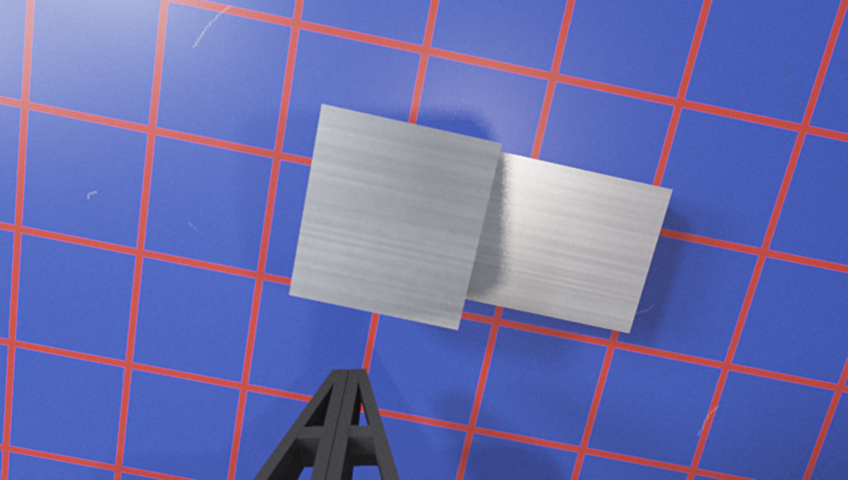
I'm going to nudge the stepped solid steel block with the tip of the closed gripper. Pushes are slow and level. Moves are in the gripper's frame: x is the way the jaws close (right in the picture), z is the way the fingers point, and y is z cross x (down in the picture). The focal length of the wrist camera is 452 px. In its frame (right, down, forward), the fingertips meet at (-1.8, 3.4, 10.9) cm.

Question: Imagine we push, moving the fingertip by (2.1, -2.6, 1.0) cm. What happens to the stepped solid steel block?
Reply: It slides along with almost no turn.

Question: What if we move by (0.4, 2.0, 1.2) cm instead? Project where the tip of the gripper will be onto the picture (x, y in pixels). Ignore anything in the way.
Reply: (379, 394)

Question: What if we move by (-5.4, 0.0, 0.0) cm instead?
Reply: (127, 385)

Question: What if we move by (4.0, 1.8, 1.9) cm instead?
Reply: (499, 369)

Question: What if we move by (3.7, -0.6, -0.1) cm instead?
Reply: (507, 359)
